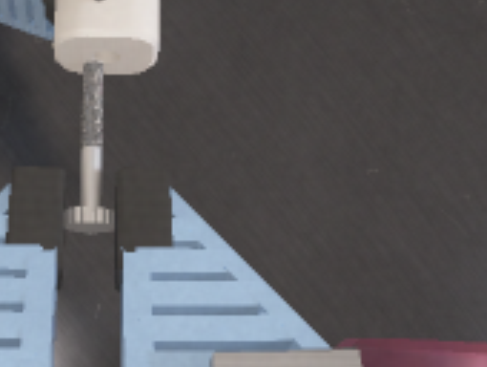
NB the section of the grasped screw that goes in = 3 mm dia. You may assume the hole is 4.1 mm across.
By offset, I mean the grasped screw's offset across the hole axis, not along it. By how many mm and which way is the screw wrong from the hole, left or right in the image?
2 mm left

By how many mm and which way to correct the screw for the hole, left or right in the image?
2 mm right
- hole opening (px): (106,57)
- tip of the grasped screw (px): (93,64)
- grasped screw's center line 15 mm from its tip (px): (91,162)
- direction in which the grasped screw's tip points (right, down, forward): [0.01, -0.96, 0.29]
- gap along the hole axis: 0.0 cm
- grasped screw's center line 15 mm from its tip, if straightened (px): (91,162)
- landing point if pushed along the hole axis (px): (93,63)
